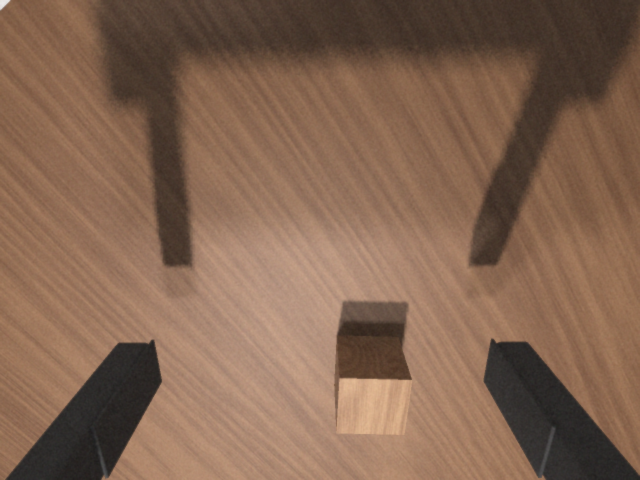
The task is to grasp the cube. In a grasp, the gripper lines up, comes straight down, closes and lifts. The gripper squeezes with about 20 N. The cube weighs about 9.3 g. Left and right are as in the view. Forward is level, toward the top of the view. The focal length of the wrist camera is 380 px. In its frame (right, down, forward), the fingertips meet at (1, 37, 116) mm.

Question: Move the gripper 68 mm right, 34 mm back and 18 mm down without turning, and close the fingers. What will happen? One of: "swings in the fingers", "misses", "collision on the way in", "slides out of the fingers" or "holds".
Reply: collision on the way in
